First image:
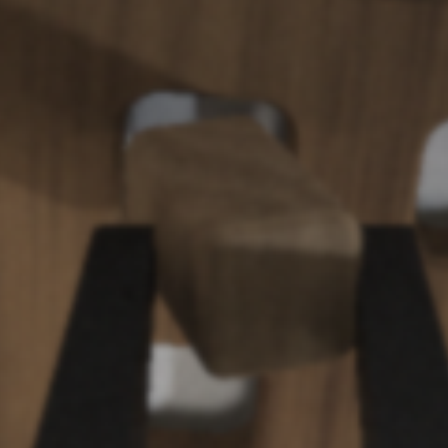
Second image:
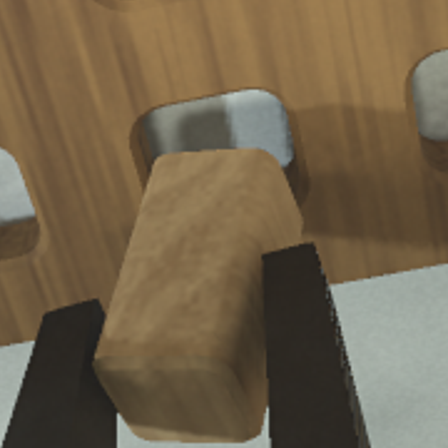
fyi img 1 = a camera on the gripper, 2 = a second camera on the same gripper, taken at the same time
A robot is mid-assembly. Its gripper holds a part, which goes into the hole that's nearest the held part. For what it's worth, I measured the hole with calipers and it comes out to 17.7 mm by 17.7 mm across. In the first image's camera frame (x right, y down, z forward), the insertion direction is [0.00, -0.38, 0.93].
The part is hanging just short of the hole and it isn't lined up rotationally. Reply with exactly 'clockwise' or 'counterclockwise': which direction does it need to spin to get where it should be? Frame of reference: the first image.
clockwise
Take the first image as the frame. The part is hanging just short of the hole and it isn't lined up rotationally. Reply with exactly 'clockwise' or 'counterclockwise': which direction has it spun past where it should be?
counterclockwise
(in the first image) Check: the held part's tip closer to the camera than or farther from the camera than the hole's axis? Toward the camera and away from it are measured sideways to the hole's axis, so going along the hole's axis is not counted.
Closer
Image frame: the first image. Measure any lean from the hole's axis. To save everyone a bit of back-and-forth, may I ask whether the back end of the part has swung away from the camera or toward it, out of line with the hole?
Toward
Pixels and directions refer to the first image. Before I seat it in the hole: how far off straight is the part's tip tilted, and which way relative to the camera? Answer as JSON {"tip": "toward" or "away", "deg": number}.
{"tip": "away", "deg": 10}
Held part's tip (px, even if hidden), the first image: (195, 186)
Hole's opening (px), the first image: (203, 175)
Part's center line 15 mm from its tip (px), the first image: (236, 240)
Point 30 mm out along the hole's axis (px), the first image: (193, 335)
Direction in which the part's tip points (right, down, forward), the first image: [-0.30, -0.23, 0.93]
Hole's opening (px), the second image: (220, 164)
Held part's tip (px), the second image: (230, 188)
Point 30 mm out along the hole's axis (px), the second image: (236, 343)
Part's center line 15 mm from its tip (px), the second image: (203, 293)
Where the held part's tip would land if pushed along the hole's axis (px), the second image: (228, 168)
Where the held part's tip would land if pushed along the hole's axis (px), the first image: (196, 168)
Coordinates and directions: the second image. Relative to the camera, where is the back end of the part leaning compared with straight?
Away from the camera
